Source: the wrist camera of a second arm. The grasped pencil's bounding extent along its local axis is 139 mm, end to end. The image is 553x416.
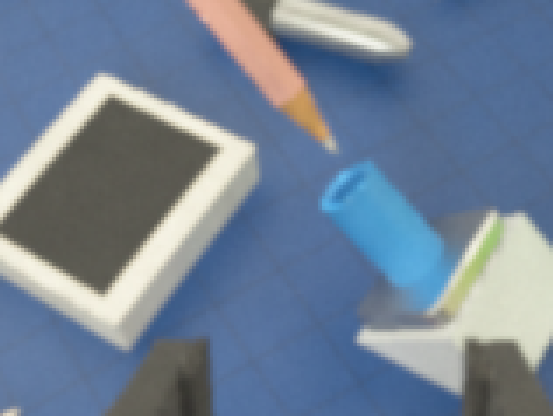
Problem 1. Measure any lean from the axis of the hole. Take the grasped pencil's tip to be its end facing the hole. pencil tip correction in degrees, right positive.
4

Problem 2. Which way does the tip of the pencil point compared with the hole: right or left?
Left

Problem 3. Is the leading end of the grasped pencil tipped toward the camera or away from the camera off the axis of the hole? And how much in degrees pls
4° away
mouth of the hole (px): (346, 185)
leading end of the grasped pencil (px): (336, 151)
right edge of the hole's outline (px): (363, 169)
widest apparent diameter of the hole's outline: 47 px
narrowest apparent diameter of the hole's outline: 16 px
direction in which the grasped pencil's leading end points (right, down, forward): [0.57, 0.65, 0.51]
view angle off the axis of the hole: 70°
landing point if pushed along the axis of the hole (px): (357, 174)
